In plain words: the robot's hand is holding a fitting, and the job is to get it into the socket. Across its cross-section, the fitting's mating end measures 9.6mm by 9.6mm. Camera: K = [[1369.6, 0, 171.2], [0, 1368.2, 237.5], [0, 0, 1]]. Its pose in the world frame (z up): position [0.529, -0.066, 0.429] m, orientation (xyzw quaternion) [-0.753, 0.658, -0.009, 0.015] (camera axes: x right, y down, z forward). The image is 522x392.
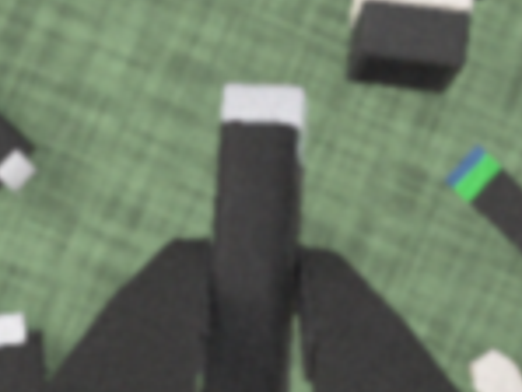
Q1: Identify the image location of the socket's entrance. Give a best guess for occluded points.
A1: (403, 74)
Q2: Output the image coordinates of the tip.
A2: (267, 94)
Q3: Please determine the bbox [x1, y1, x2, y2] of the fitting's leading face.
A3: [226, 84, 305, 104]
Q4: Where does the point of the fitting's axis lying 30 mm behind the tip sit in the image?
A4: (251, 332)
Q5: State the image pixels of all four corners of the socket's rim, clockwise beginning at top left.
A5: (369, 56), (452, 67), (435, 91), (357, 80)
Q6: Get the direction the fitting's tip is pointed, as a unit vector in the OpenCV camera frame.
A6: [0.08, -0.99, 0.13]
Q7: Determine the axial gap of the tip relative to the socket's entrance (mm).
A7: 3 mm
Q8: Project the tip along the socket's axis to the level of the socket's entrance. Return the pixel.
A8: (269, 73)
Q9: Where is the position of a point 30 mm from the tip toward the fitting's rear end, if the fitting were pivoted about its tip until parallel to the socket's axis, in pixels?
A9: (237, 329)
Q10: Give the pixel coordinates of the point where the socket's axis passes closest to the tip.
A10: (400, 95)
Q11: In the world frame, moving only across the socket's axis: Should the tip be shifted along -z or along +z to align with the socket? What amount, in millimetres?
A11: +z, 7 mm
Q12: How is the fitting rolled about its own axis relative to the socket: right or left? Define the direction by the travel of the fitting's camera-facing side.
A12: Left
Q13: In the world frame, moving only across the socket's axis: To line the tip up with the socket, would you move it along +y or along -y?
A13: -y
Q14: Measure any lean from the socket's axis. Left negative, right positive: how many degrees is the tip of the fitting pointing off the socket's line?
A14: -3°
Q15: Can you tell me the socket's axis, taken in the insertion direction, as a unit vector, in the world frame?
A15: [0.99, 0.00, -0.14]
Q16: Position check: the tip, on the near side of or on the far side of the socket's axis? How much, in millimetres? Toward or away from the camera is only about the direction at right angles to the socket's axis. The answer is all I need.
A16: Far side, 5 mm
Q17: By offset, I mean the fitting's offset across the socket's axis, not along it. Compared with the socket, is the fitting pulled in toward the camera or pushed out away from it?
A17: Pushed out
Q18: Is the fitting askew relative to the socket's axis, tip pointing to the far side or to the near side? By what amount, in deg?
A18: Near side, 3°
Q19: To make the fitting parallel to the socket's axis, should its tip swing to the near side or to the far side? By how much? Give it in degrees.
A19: Far side, 3°
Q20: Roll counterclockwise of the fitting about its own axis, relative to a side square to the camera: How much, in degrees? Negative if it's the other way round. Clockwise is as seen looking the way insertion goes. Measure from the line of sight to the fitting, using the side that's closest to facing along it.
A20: 6
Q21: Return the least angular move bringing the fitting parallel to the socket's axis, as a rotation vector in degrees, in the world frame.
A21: [0, 3, -3]
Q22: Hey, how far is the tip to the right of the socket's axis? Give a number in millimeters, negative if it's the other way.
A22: -16
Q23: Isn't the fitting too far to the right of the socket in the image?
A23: No
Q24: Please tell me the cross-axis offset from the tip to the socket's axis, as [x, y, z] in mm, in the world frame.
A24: [1.0, -15.7, 6.8]
